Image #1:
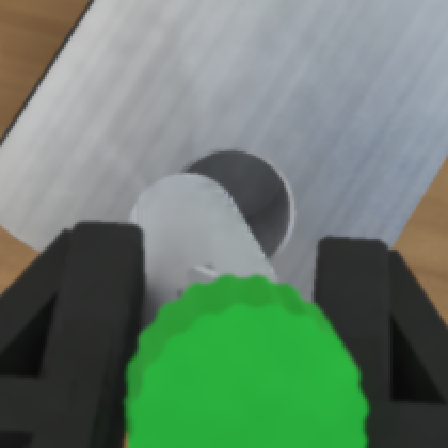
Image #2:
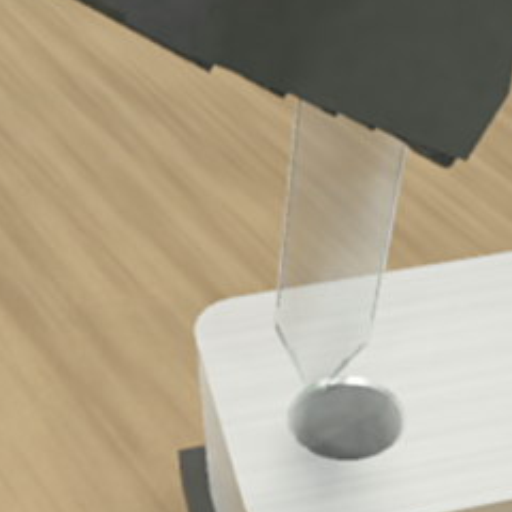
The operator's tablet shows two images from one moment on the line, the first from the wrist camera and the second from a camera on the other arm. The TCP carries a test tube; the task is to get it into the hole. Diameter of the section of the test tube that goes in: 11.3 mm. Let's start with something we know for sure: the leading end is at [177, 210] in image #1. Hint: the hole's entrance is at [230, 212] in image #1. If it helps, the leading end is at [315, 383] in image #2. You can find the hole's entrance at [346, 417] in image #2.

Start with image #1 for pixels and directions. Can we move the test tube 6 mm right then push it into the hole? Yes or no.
No. Tilt the test tube's tail end 8° left, pivoting on its leading end. Then make that move, and guide it straight in.

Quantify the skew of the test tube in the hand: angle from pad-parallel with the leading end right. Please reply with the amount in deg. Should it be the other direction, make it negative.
-9
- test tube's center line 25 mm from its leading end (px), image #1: [196, 267]
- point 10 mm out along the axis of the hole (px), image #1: [228, 233]
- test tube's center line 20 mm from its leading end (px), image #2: [332, 259]
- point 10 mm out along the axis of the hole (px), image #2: [347, 354]
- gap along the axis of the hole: 2 mm
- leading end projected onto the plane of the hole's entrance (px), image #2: [315, 392]
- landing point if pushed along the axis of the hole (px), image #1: [178, 207]

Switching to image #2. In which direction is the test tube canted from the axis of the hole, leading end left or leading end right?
left

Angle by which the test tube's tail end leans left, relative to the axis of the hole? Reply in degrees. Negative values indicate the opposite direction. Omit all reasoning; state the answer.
-6

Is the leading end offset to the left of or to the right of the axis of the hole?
left

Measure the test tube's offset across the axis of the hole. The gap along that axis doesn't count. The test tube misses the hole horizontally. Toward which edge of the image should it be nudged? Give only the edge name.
right
